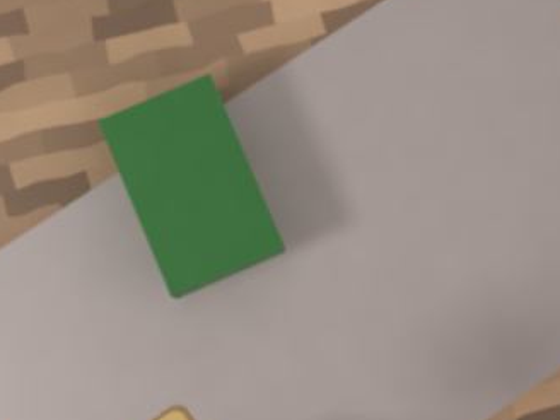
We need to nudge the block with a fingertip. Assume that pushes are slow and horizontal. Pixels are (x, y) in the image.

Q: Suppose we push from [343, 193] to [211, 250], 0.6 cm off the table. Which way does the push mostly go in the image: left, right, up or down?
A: left

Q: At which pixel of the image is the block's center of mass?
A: [193, 188]

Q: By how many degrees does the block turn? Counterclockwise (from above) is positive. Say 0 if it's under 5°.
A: -36
